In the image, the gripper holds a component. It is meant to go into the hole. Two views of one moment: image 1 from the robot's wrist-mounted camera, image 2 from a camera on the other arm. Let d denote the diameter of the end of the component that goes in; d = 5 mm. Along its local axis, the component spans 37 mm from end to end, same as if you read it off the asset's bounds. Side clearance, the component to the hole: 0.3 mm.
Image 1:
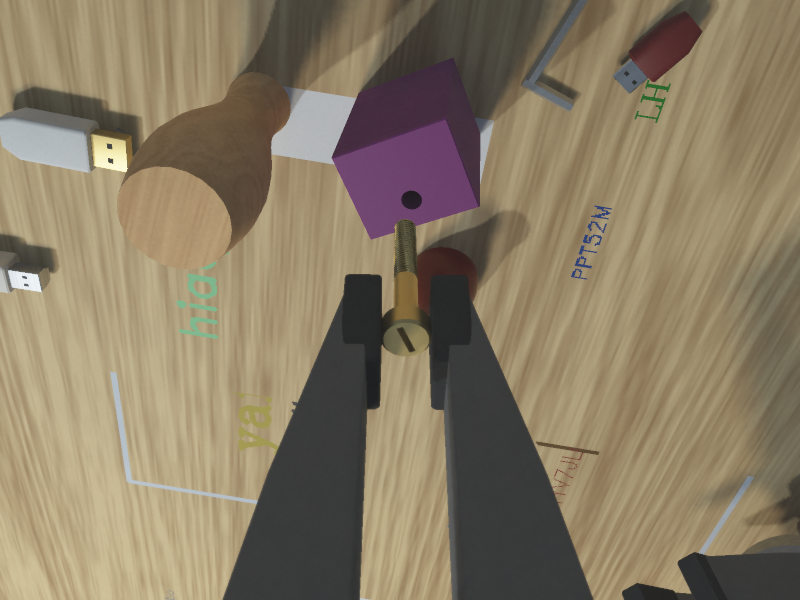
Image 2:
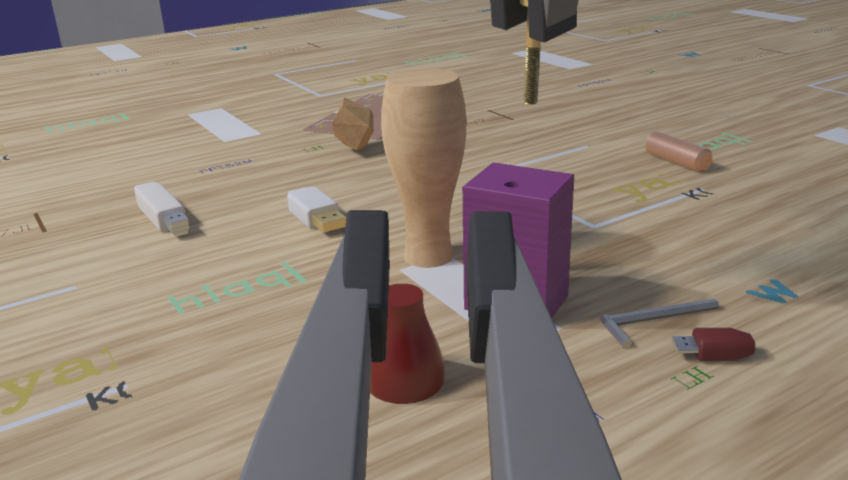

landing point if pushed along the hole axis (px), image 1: x=414, y=174
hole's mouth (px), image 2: x=512, y=184

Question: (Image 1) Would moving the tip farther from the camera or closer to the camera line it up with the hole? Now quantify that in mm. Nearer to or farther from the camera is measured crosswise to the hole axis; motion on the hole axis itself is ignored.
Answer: 7.4 mm farther
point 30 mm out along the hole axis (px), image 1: x=400, y=260
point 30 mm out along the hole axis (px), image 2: x=513, y=99
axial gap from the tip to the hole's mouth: 27.5 mm
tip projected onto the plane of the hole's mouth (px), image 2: x=528, y=179
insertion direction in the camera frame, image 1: [0.10, -0.58, 0.81]
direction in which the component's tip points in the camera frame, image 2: [0.02, 0.84, 0.53]
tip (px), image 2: x=530, y=102
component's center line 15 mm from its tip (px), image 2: x=532, y=58

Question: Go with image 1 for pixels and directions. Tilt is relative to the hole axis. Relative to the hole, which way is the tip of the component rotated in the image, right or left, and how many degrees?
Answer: Left, 5.9 degrees

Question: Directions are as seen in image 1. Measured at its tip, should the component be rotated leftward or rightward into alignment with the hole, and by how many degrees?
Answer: Rightward, 5.9°
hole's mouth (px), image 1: x=411, y=200
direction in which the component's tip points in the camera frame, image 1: [0.00, -0.63, 0.77]

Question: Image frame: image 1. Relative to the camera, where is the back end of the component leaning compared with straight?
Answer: Away from the camera

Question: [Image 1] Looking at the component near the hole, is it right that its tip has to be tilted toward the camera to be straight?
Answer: No
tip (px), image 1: x=405, y=227
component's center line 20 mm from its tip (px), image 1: x=405, y=281

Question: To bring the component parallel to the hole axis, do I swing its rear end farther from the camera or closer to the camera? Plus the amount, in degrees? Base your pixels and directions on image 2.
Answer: 6.5° farther

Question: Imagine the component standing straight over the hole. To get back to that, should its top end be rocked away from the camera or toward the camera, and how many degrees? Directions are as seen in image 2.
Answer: Away from the camera, 6.5 degrees.
